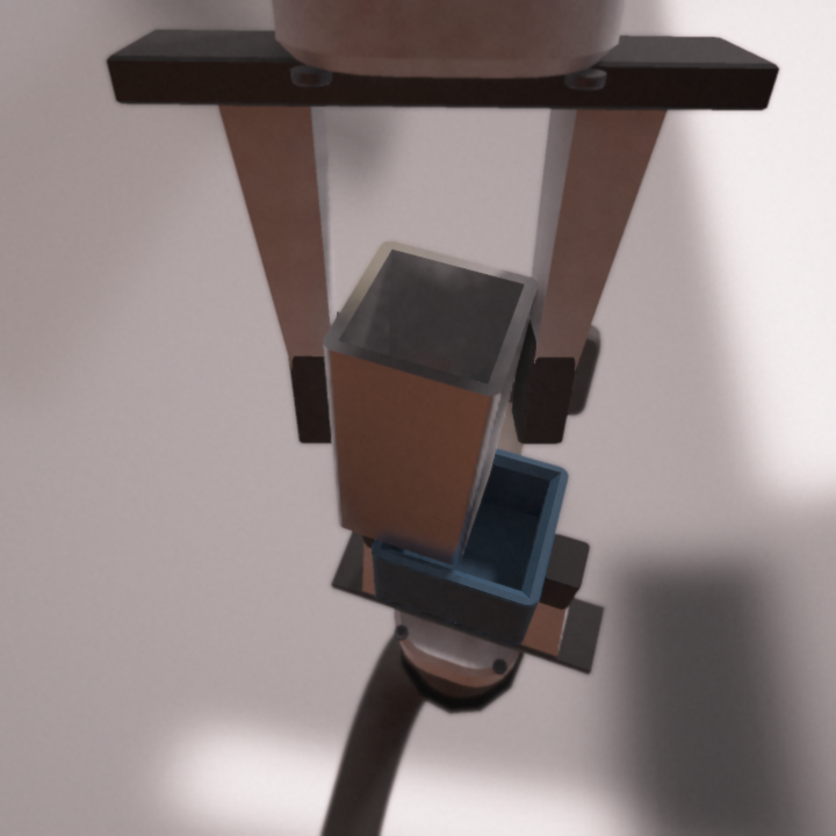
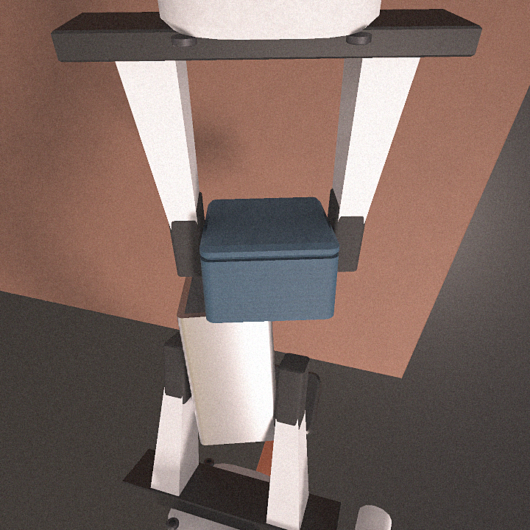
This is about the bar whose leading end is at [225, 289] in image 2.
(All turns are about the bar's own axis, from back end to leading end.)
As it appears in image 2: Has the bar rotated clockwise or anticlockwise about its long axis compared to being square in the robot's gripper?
Anticlockwise
